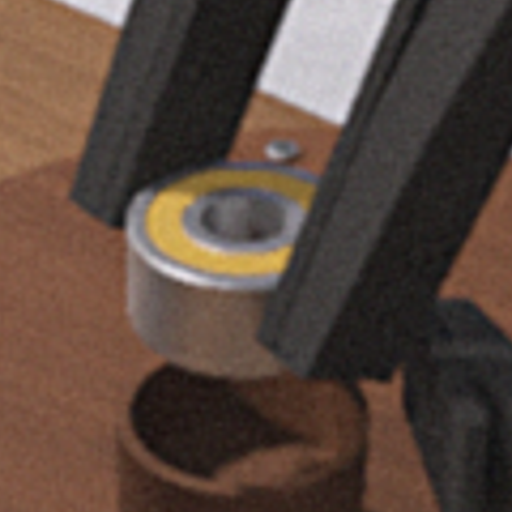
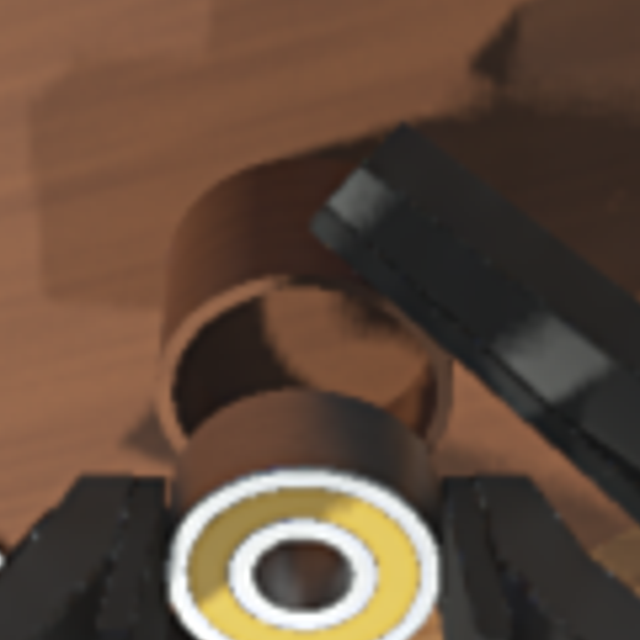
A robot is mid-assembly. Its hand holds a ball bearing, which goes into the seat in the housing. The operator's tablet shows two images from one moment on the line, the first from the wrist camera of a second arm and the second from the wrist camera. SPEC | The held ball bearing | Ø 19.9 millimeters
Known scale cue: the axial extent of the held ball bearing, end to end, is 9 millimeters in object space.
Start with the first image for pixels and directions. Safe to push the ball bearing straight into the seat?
Yes. It's lined up and straight, so slide it straight in.
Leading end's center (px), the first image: (243, 308)
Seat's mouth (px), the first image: (242, 411)
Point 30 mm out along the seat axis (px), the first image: (247, 121)
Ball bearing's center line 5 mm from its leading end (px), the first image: (244, 260)
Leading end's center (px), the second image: (304, 494)
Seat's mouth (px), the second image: (304, 396)
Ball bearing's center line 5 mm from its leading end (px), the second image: (304, 538)
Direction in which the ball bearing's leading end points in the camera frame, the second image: [0.01, -0.64, 0.77]
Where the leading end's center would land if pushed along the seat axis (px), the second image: (306, 398)
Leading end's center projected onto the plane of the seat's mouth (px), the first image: (241, 413)
